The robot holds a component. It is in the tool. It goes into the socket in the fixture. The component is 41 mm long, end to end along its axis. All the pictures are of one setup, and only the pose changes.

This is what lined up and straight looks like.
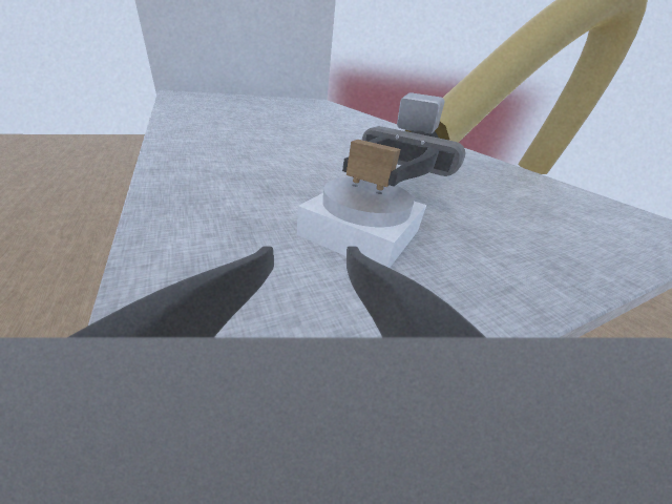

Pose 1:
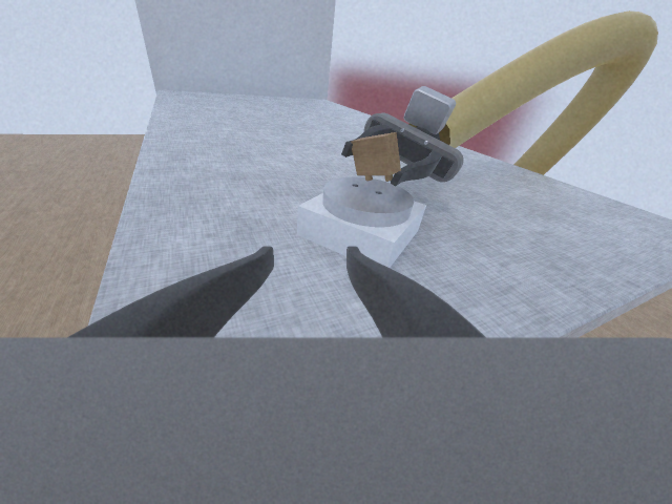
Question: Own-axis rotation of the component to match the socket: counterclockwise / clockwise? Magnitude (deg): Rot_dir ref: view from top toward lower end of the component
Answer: 21° counterclockwise
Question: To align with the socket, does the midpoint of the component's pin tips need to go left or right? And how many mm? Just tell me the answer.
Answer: 10.1 mm left
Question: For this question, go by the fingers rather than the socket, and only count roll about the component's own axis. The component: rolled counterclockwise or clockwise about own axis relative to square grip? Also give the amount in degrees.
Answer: 19° clockwise
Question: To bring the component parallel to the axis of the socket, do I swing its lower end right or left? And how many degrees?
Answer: 21° left
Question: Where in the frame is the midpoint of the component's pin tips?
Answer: [378, 180]
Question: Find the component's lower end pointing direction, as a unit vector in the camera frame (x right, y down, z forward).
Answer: [0.24, 0.87, 0.42]

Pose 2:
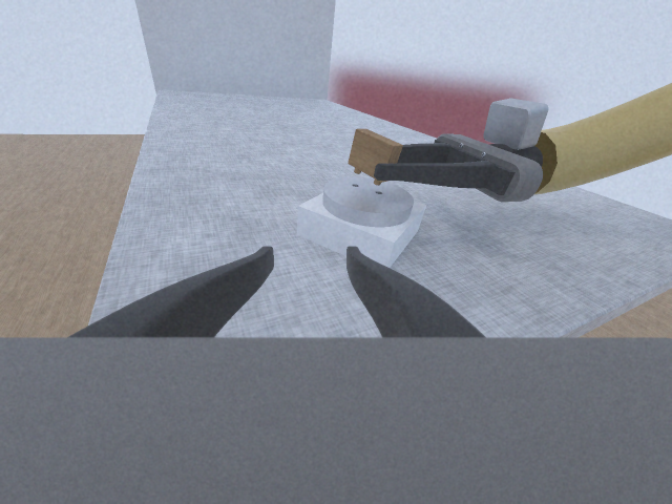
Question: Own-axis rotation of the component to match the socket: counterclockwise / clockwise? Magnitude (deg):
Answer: 16° counterclockwise
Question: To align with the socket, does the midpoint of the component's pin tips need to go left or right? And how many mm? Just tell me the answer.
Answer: 2.3 mm right
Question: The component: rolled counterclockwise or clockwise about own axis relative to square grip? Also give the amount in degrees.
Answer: 26° counterclockwise
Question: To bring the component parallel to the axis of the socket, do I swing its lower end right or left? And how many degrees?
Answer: 5° right
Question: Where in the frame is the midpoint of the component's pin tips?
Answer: [366, 178]
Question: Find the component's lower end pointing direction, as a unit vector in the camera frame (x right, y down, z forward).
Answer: [-0.18, 0.77, 0.61]

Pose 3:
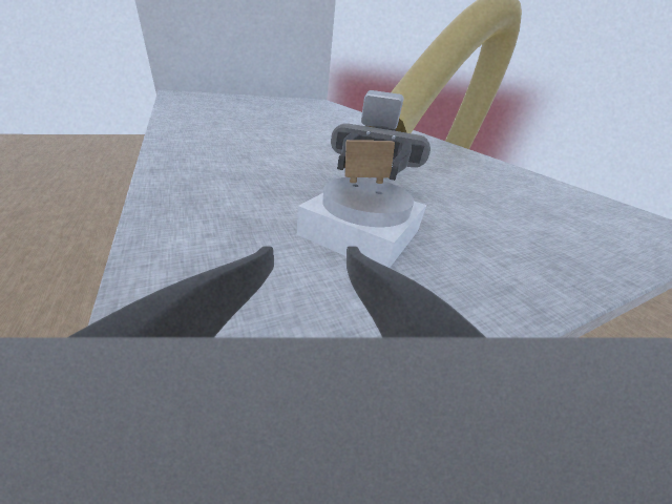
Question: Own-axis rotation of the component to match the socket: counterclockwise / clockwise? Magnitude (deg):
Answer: 30° clockwise
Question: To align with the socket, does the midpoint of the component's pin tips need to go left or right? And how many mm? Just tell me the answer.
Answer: 1.9 mm right
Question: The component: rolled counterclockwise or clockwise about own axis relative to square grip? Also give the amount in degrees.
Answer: 12° counterclockwise
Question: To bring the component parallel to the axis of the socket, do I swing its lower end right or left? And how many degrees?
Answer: 6° left
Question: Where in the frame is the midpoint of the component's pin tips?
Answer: [366, 182]
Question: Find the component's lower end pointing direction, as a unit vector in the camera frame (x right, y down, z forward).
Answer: [-0.02, 0.89, 0.46]

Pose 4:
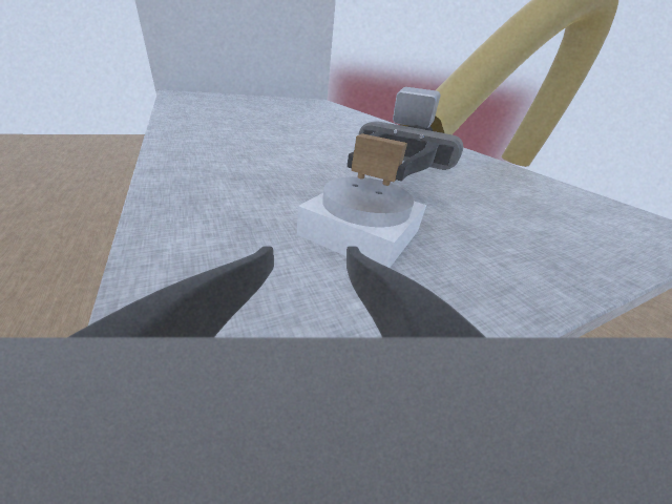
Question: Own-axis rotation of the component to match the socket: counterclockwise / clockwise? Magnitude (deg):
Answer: 4° clockwise
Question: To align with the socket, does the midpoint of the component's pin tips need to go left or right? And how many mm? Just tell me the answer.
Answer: 4.7 mm left
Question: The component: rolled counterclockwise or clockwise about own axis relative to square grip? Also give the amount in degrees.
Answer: 0°
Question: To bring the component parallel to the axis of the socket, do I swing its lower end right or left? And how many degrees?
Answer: 0°
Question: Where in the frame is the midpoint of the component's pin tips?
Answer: [373, 181]
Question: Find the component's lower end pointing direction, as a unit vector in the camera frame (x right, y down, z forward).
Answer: [-0.09, 0.82, 0.57]

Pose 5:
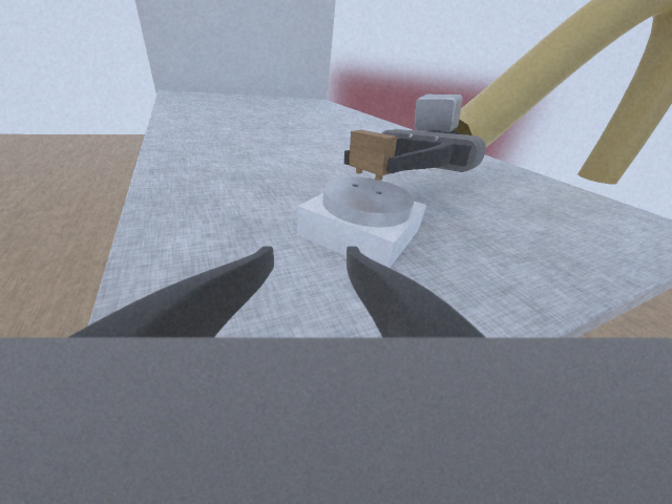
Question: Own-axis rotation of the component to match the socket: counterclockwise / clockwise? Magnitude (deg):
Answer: 18° counterclockwise
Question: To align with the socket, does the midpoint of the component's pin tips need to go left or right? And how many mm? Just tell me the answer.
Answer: 0.9 mm right
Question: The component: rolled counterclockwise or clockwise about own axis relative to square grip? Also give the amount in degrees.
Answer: 8° clockwise
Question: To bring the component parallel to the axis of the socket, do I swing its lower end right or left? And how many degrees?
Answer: 5° left
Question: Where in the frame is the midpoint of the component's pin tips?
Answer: [368, 176]
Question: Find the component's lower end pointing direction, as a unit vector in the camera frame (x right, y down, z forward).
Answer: [-0.02, 0.84, 0.54]

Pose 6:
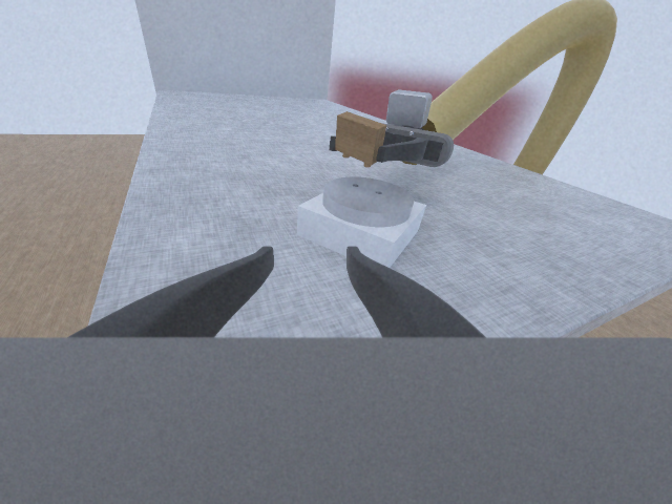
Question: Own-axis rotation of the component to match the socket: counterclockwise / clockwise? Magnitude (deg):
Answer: 9° counterclockwise
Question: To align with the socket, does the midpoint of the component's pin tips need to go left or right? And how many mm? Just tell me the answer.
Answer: 15.8 mm right
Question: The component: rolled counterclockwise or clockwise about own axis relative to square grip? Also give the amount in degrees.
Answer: 9° clockwise
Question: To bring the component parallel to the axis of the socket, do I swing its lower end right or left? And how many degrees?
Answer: 2° left
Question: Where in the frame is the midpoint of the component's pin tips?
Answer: [356, 161]
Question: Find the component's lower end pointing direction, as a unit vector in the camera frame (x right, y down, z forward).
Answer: [-0.03, 0.69, 0.72]

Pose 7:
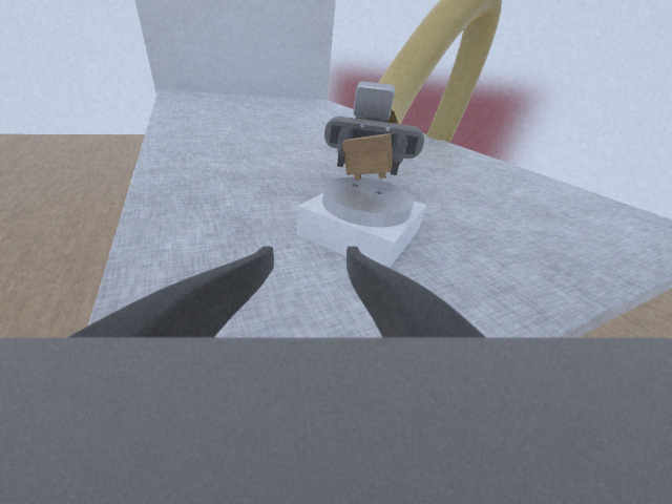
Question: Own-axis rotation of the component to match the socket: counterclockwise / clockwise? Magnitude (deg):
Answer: 2° clockwise
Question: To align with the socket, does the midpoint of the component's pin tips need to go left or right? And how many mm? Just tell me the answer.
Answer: 1.2 mm left
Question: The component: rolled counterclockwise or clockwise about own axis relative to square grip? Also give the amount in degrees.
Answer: 21° clockwise
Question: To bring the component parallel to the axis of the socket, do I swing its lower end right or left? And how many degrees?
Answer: 17° left
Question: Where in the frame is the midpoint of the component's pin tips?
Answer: [370, 178]
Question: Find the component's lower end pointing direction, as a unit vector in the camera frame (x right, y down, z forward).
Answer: [0.18, 0.88, 0.44]
